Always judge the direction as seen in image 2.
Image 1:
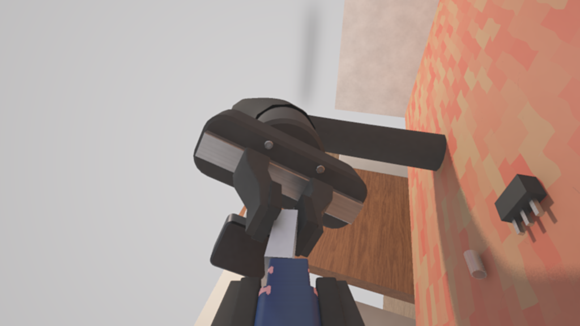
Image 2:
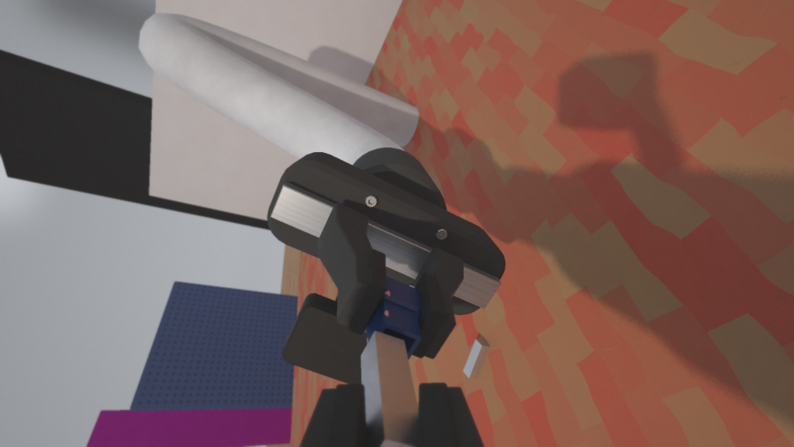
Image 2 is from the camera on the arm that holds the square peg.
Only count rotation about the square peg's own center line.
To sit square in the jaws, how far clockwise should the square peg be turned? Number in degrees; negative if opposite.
-27.2
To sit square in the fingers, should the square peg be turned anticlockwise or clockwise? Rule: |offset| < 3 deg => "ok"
anticlockwise
